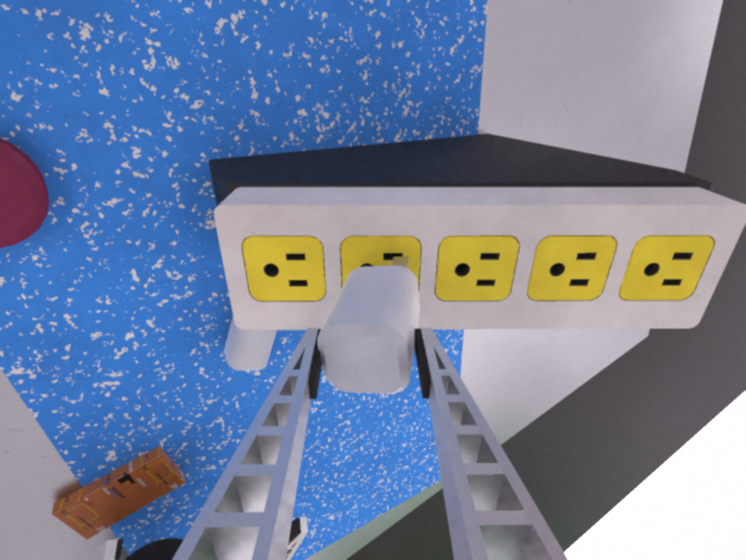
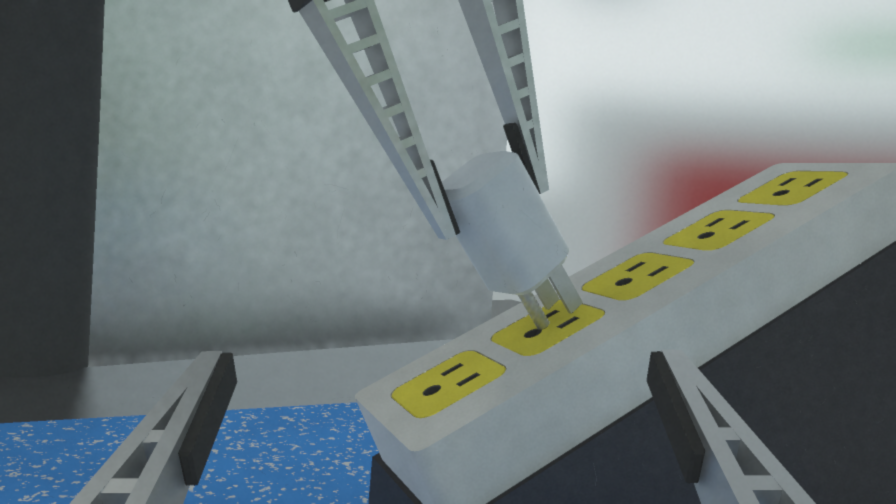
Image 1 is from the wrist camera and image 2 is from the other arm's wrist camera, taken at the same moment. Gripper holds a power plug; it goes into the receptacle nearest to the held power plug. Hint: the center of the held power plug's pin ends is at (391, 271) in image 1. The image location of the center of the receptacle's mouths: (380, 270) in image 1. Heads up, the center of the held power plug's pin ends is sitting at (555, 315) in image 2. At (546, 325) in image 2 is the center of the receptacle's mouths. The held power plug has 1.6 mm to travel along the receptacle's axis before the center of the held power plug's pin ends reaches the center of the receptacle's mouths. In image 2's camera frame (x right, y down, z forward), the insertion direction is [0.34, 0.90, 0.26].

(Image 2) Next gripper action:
Swing the power plug's back end 10° to the right and 5° further from the camera, pivoting on its tip. Roll it 7° clockwise, as seen from its back end. Move the power plug 4 mm to the left and 2 mm nearer to the camera. Then slide it straight in.
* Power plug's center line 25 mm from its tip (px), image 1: (381, 302)
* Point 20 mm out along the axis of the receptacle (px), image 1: (382, 293)
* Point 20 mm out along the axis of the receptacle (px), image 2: (528, 274)
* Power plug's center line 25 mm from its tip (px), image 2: (521, 258)
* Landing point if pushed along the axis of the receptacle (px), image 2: (556, 319)
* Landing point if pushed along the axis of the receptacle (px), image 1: (390, 270)
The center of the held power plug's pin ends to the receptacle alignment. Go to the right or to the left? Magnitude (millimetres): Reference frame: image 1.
4 mm left
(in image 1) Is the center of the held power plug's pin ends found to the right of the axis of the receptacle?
Yes
